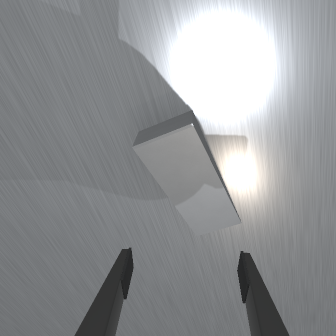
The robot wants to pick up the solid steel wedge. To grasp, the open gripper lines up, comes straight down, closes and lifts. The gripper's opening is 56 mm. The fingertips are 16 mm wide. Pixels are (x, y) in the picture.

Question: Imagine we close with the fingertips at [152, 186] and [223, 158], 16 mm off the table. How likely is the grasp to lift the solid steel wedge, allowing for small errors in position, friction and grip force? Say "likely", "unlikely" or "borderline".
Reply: borderline
